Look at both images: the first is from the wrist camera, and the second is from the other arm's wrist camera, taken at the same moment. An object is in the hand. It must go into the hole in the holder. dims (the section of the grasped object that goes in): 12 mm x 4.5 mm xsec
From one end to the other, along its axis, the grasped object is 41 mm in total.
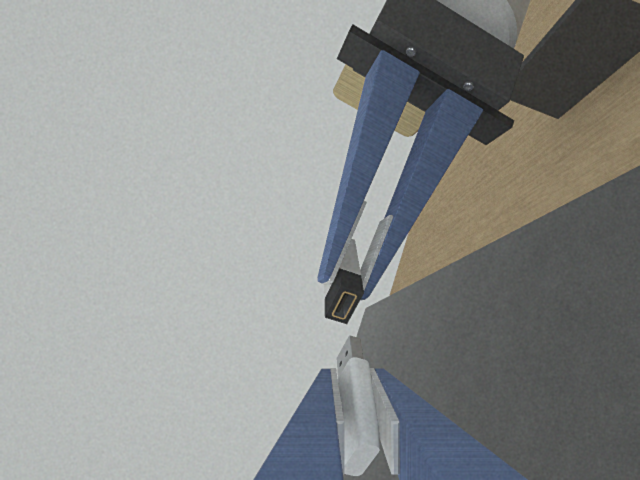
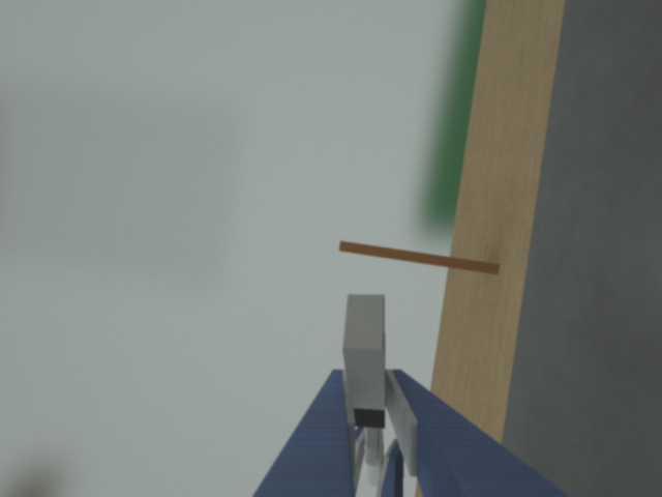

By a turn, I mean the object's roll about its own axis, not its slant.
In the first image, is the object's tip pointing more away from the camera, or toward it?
away
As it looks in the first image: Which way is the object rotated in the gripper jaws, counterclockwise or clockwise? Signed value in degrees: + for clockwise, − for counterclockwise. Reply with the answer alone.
21
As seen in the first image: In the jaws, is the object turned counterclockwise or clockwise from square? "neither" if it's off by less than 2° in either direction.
clockwise
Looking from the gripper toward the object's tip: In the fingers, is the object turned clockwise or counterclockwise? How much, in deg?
21° clockwise
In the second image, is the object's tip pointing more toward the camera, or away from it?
toward
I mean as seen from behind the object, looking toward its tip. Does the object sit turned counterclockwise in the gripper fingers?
no
